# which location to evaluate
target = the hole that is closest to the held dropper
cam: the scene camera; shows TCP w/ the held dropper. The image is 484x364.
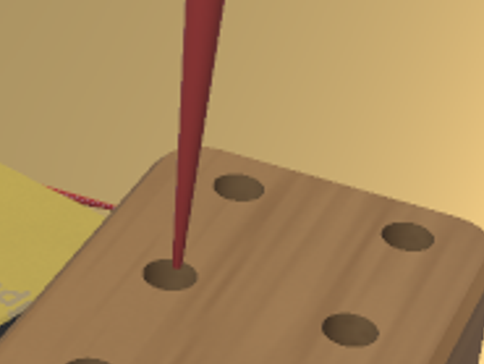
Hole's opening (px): (169, 274)
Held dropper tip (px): (177, 266)
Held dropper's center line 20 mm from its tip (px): (193, 108)
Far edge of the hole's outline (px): (171, 259)
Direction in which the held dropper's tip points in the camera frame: [-0.08, 0.85, 0.52]
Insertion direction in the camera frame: [-0.08, 0.85, 0.51]
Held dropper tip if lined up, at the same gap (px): (170, 273)
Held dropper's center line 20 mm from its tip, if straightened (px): (193, 107)
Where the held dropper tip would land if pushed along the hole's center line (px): (176, 267)

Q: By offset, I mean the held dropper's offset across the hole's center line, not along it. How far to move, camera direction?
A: 2 mm toward the camera.

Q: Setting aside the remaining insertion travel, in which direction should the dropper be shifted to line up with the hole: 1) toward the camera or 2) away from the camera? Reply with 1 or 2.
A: 1
